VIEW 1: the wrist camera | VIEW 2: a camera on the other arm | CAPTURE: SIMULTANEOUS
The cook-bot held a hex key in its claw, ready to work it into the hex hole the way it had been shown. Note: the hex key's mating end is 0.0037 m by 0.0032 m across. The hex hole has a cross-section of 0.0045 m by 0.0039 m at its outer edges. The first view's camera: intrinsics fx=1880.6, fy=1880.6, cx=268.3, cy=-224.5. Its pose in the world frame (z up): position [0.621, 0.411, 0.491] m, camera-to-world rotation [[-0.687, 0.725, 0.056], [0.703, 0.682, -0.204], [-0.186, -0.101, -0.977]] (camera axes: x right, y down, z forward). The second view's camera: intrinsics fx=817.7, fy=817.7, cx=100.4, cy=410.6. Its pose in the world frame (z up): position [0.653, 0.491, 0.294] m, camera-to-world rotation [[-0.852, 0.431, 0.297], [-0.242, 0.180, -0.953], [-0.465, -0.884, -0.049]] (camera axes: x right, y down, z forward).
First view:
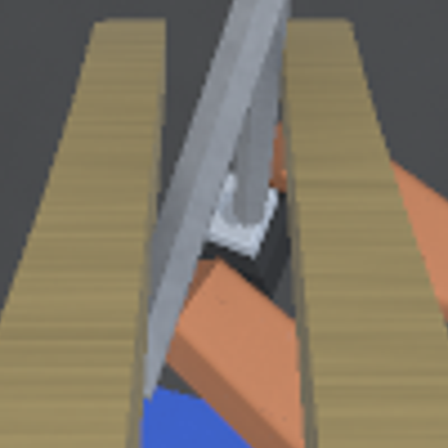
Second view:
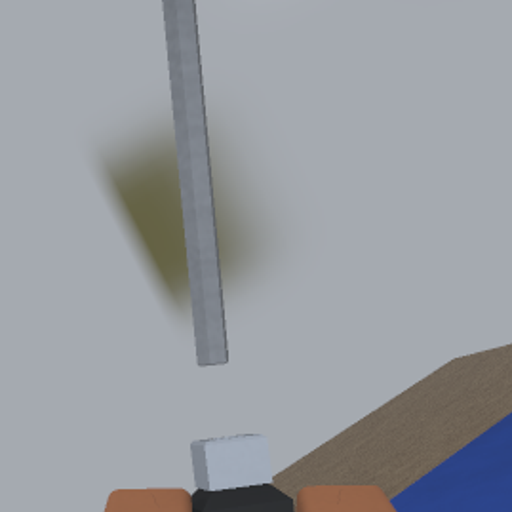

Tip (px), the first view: x=250, y=211
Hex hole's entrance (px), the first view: x=236, y=207
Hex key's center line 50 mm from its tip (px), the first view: x=258, y=95
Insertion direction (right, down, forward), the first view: [0.07, 0.43, 0.90]
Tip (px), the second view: x=213, y=364
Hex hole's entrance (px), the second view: x=227, y=437
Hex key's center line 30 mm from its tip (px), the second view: x=186, y=86
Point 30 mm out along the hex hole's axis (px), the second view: x=194, y=177
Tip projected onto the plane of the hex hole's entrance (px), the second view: x=222, y=439
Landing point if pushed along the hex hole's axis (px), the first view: x=255, y=228
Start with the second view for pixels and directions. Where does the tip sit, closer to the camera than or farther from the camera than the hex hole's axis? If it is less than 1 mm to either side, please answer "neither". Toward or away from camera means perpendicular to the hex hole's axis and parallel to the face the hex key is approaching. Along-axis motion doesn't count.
Closer
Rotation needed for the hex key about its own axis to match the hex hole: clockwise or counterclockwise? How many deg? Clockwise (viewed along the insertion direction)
Clockwise, 4°
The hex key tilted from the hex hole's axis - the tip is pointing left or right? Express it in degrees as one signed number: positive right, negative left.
-2
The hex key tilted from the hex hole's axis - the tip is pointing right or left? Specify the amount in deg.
Left, 2°
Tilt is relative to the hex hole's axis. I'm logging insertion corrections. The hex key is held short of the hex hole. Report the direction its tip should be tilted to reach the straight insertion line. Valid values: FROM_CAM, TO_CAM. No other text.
TO_CAM
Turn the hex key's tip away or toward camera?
toward
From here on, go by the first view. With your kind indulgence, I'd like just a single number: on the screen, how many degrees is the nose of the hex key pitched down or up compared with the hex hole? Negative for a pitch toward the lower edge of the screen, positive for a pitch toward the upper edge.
+2°
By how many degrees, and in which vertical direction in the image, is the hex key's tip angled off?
2° up
